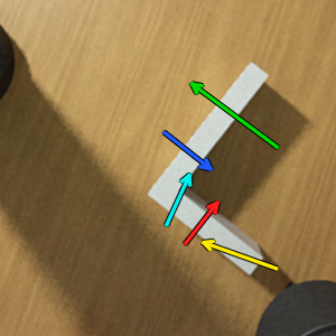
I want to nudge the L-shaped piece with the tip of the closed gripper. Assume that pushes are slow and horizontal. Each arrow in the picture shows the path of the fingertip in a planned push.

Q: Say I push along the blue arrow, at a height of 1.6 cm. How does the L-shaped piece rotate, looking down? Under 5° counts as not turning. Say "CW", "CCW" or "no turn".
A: no turn
